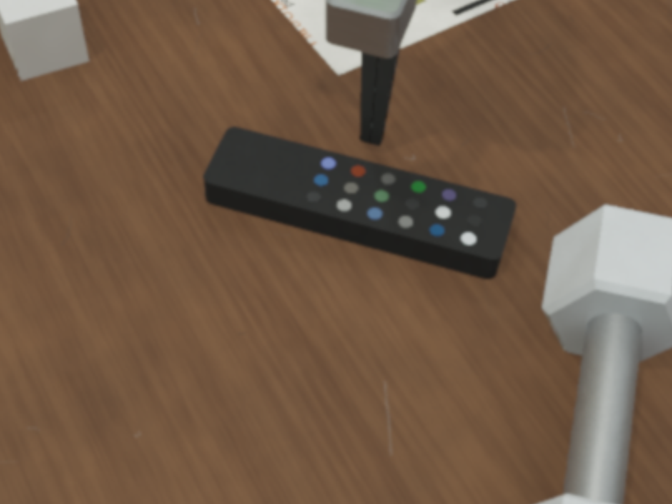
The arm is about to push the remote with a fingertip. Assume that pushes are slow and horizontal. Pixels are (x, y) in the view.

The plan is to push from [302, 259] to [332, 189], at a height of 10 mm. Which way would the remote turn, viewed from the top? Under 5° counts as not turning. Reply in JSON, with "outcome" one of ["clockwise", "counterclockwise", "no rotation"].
{"outcome": "clockwise"}

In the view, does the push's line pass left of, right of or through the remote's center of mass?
Left of it

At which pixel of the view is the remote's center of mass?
[357, 201]
